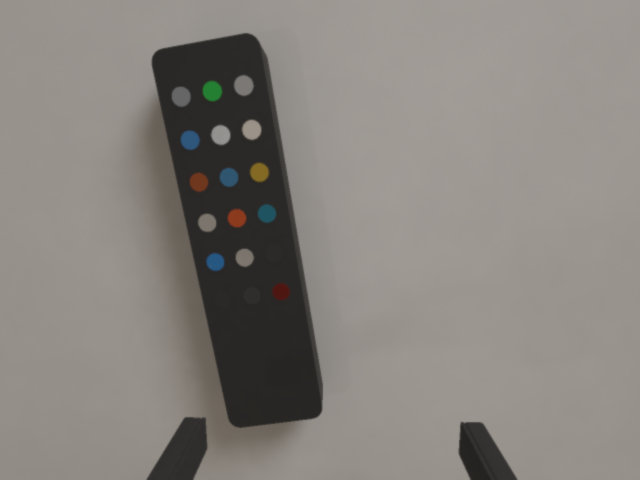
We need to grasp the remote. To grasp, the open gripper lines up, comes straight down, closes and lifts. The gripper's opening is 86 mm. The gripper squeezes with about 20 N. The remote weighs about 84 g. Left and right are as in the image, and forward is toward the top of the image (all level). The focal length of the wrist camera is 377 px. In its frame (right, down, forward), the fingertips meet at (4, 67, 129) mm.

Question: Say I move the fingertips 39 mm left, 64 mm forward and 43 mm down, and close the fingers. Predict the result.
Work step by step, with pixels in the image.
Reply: Open fingertips: (142, 230) and (341, 231)
Their height above the table: 4 mm
Way in: clear.
The fingers overlap it by 13 mm from their tips.
Width at the pads: 42 mm
Once gripped, the pads press on it about 10° from head-on.
Weight: about 84 g
Center of mass: (247, 244), 5 mm horizontally from the middle of where it's gripped
The pads can hold that.
Answer: It's held firmly, and lifts cleanly.

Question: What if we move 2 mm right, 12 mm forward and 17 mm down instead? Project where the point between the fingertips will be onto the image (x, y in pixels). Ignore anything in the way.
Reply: (337, 375)

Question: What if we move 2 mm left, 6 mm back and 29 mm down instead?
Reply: (327, 401)

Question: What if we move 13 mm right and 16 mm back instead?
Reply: (368, 478)

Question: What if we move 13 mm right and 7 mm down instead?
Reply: (366, 422)

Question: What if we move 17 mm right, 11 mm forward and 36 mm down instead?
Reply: (371, 356)

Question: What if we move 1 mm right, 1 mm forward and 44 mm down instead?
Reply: (332, 368)
